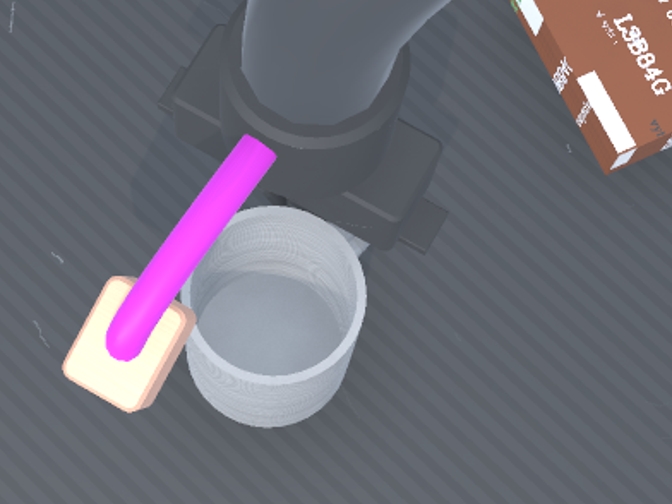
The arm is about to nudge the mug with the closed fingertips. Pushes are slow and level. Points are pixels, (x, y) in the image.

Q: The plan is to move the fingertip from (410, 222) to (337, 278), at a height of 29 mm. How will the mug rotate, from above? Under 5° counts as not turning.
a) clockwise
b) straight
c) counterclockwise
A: b
